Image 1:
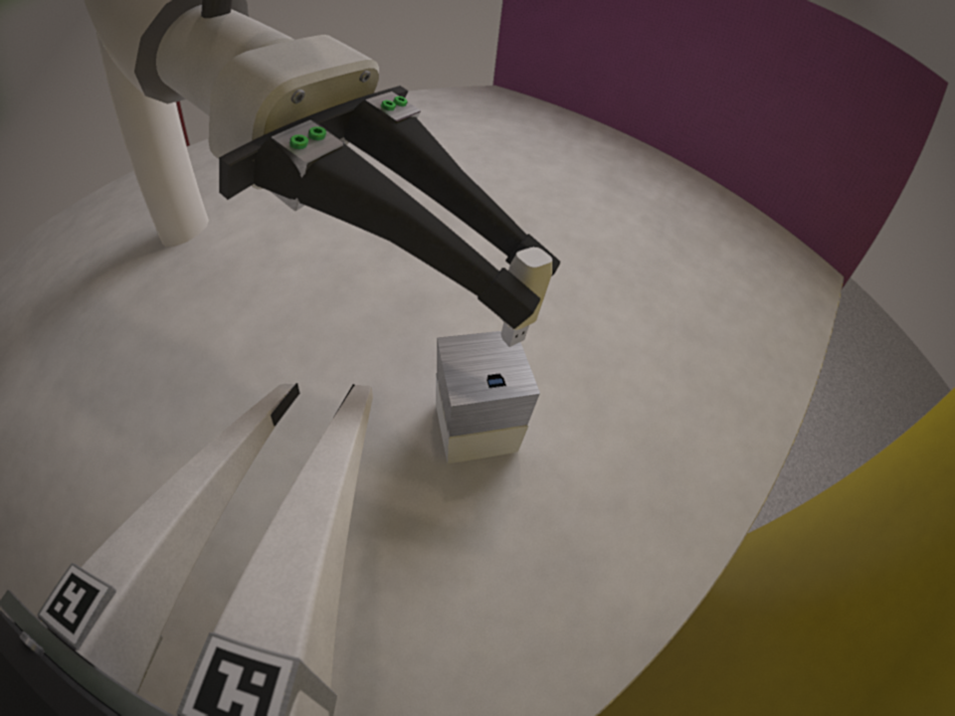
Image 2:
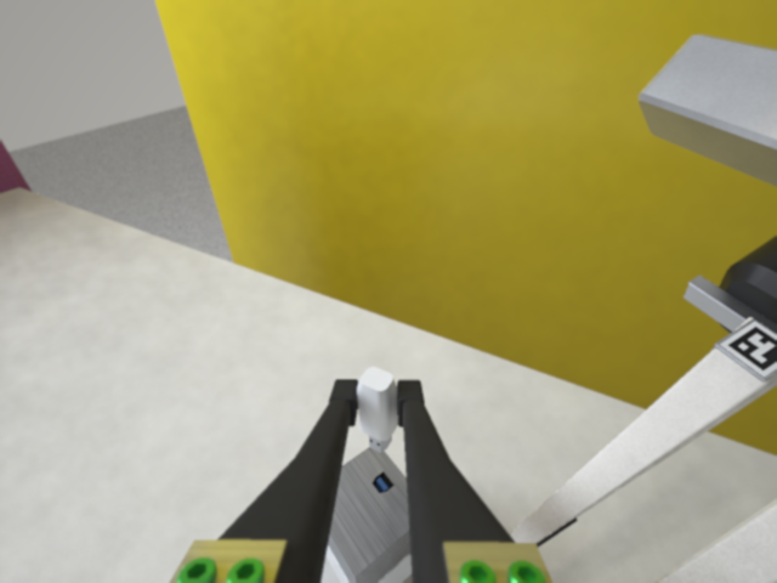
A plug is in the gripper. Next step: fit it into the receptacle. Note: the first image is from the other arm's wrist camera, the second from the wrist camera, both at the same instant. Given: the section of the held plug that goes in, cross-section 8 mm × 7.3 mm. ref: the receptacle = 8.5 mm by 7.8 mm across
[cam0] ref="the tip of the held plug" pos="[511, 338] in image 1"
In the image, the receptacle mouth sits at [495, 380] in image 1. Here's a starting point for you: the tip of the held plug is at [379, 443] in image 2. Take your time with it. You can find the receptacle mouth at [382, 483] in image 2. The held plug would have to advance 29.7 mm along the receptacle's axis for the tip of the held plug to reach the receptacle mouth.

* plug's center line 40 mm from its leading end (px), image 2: [376, 379]
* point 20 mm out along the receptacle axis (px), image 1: [501, 352]
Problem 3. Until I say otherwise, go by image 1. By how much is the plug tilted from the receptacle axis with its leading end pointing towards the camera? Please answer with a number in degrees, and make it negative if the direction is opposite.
0
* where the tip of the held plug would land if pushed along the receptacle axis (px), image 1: [501, 381]
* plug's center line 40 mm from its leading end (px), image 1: [534, 258]
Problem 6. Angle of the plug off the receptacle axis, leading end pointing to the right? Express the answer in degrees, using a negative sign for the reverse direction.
-2
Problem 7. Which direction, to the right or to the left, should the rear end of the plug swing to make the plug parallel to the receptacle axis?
left
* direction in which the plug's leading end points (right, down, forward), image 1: [-0.13, 0.63, 0.77]
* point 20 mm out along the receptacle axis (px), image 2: [381, 461]
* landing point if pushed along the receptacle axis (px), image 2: [380, 477]
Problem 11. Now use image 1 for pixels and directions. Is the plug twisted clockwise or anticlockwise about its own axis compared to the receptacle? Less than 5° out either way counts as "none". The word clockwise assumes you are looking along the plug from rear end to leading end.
anticlockwise
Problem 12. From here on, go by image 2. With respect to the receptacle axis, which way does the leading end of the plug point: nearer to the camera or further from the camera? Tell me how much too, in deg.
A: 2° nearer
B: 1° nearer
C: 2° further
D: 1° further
A
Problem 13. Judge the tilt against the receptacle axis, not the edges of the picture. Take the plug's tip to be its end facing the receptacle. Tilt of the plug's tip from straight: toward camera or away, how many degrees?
Toward, 2°
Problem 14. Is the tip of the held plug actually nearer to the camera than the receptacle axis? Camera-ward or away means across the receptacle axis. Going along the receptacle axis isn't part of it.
no
